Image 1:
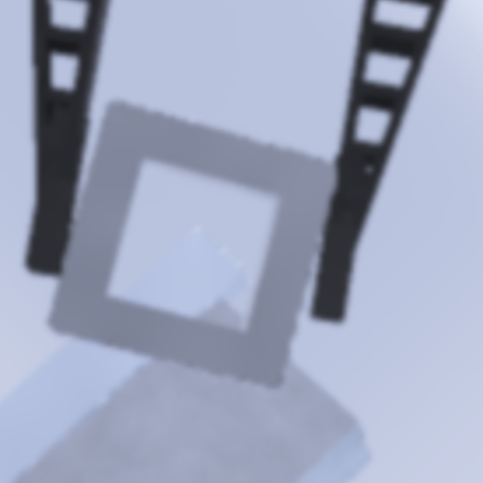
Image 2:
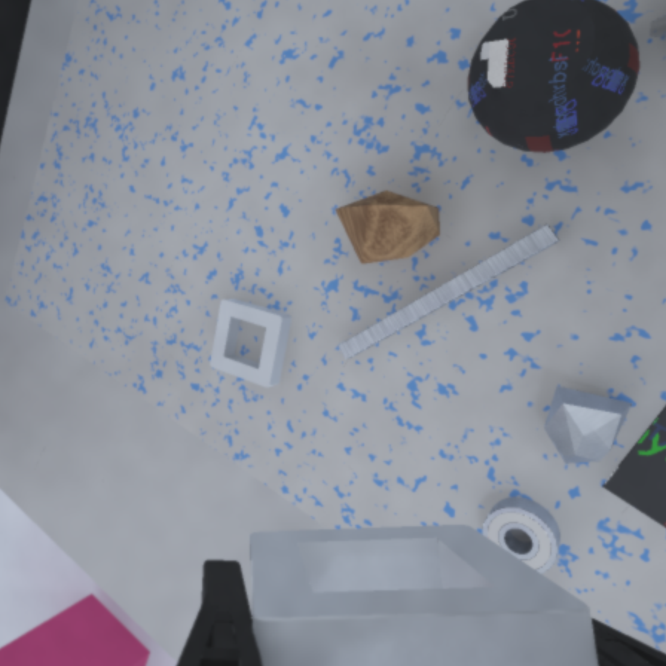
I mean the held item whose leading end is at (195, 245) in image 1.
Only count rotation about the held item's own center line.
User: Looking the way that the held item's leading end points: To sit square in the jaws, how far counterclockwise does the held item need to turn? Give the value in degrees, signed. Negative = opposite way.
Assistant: -6
